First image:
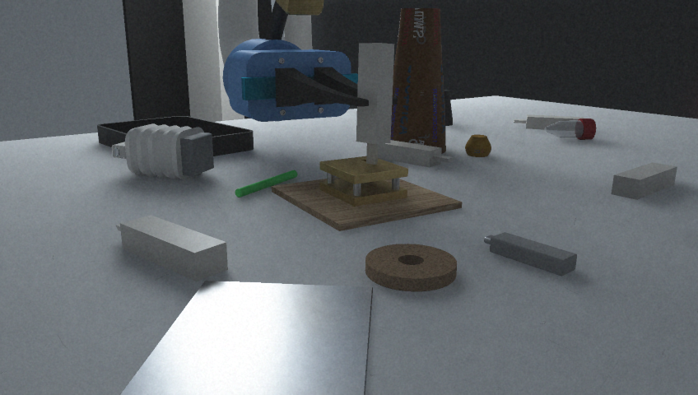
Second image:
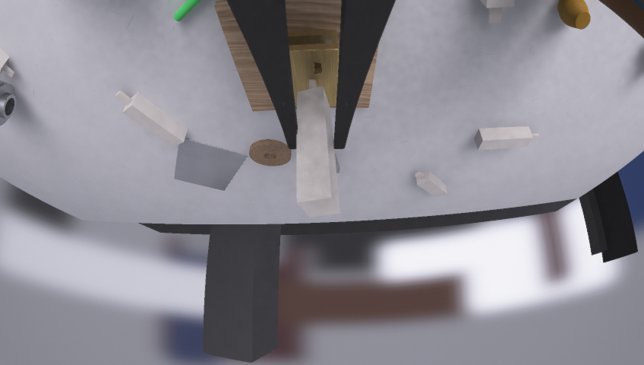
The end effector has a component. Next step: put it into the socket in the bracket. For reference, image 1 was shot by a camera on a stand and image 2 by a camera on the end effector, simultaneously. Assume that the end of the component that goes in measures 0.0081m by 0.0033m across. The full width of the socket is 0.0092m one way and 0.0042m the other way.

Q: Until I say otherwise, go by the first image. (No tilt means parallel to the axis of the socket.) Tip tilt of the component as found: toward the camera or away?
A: As found, the tip is tilted 4° toward the camera.
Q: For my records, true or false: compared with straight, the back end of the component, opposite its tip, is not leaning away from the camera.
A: False
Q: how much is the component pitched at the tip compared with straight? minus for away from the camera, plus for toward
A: +4°
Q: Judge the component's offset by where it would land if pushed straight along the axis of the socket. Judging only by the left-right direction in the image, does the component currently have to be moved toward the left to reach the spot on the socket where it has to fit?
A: Yes
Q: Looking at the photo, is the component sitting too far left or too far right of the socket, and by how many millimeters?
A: Too far right, 3.7 mm
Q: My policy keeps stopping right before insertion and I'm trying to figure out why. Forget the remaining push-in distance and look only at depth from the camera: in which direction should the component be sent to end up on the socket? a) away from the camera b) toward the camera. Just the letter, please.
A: a
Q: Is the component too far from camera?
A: No
